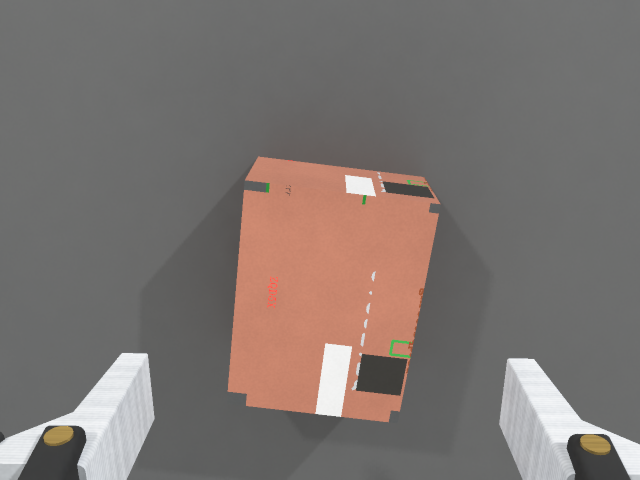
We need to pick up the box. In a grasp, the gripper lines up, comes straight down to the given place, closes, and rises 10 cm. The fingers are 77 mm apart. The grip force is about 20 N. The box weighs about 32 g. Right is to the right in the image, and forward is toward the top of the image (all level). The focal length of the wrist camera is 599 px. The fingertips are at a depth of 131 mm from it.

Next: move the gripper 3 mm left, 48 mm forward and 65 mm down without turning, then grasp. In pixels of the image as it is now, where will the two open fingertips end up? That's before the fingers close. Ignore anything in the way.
[188, 121] and [450, 123]

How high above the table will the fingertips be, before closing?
15 mm

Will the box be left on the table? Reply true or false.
true

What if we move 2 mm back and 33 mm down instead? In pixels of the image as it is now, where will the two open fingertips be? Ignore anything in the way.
[186, 324] and [469, 328]

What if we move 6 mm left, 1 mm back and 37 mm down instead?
[168, 315] and [445, 318]
